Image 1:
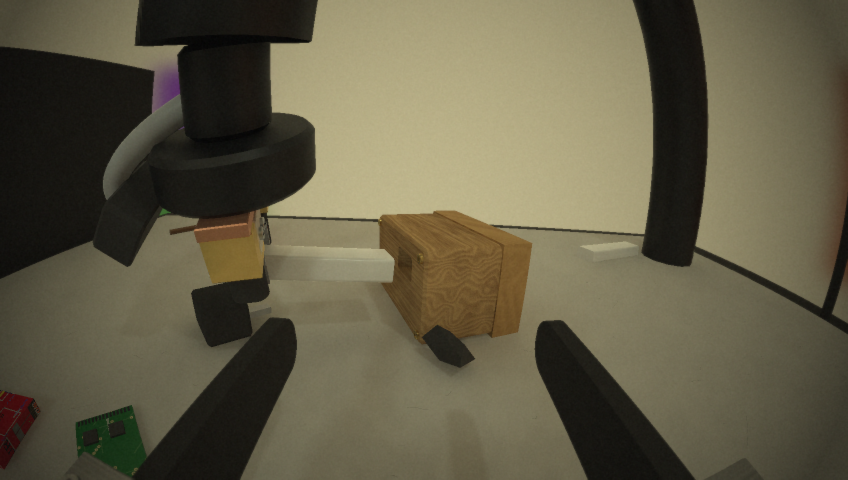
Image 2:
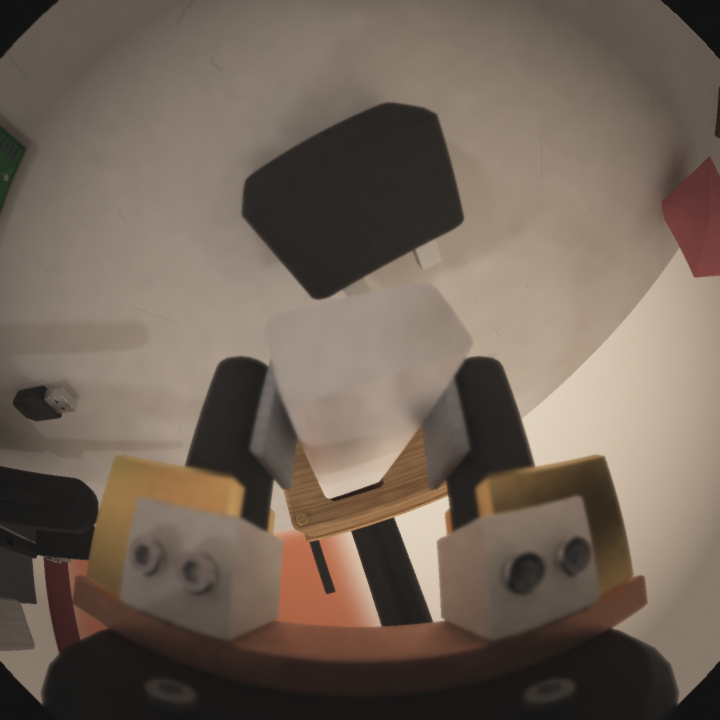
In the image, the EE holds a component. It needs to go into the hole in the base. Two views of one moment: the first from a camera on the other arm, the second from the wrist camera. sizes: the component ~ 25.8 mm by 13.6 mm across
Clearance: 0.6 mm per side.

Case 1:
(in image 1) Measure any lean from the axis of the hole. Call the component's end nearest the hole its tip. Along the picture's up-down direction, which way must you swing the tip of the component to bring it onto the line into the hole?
Upward

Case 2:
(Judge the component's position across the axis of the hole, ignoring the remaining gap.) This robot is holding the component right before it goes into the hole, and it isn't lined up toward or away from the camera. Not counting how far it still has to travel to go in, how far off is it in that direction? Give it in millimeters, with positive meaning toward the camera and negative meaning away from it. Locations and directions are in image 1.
+2 mm

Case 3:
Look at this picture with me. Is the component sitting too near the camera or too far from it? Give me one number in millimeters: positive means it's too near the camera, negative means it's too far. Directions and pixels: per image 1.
+2 mm
